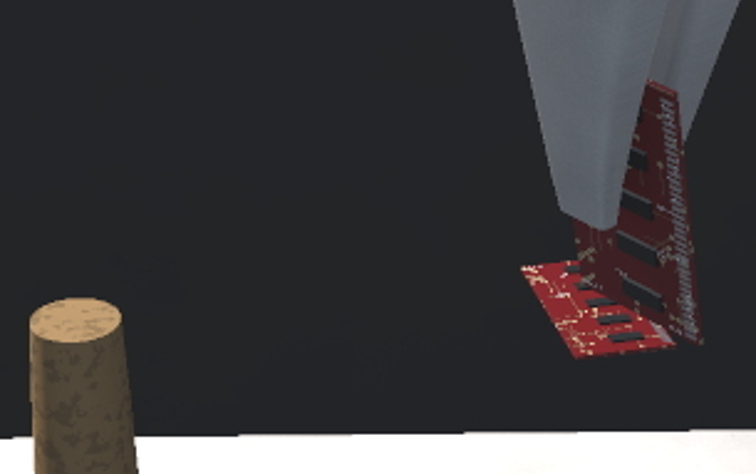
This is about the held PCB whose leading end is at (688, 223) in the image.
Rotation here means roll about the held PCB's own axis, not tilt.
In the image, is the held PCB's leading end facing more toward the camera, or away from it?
toward
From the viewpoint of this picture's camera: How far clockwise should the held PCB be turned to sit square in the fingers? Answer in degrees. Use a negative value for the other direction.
13.7
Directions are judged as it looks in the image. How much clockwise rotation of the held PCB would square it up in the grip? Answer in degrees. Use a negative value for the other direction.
13.7
